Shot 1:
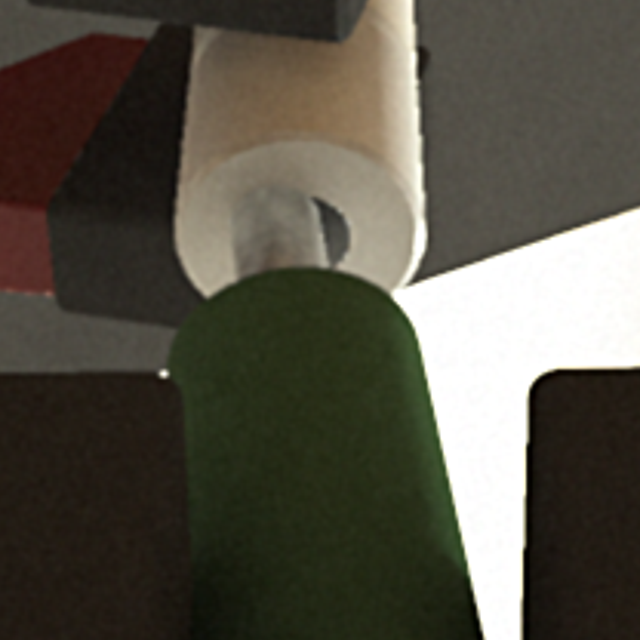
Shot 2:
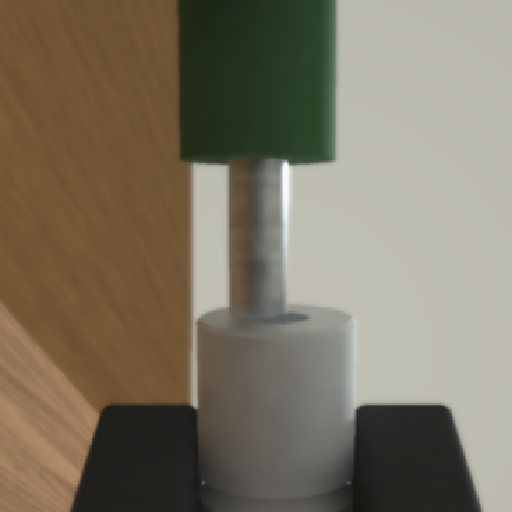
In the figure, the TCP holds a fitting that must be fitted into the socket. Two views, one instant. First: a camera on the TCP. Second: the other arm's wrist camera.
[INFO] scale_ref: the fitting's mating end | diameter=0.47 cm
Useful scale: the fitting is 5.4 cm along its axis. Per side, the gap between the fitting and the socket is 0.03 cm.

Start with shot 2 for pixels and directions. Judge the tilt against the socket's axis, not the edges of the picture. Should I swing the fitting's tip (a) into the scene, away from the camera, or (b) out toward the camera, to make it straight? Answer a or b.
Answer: a
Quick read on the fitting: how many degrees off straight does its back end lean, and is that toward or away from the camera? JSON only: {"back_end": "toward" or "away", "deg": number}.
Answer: {"back_end": "away", "deg": 6}
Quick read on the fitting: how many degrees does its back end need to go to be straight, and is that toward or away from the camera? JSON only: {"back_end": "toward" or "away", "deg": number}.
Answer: {"back_end": "toward", "deg": 6}
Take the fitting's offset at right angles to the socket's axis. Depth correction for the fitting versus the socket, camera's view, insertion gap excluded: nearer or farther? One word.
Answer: farther
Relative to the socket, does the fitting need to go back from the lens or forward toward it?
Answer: Back from the lens, 1.3 mm.
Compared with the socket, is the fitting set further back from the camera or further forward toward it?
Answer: Further forward
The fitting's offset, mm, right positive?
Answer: -1.5 mm
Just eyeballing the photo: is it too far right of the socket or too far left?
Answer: It's too far left.
